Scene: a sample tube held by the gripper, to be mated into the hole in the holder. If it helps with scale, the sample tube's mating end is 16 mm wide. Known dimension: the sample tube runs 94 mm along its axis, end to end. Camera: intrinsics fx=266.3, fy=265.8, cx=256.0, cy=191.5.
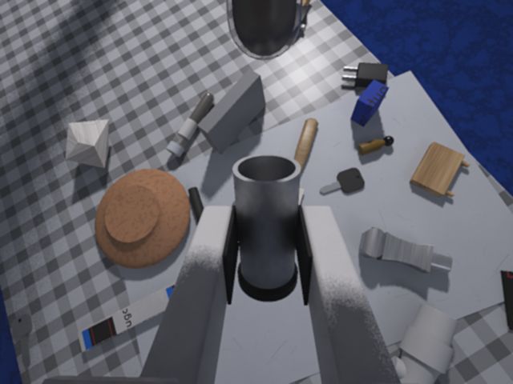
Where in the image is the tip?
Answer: [264, 59]
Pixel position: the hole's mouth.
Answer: [266, 167]
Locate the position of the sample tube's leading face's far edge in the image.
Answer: [264, 58]
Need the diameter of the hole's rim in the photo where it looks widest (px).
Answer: 58 px
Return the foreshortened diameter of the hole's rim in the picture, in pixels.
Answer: 26 px
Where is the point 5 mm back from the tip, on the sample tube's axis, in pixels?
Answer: [264, 34]
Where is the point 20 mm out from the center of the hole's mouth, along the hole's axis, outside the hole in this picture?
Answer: [265, 98]
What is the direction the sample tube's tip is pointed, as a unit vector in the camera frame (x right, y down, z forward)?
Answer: [0.03, 0.85, 0.52]
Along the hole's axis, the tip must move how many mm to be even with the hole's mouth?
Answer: 30 mm
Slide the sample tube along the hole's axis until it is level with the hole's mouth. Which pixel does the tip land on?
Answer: [266, 173]
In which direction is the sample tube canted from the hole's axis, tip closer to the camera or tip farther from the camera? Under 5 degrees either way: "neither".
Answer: neither
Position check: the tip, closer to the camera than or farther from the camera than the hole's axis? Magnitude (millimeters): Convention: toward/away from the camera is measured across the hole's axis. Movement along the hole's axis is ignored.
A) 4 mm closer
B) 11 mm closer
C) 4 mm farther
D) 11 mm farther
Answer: A
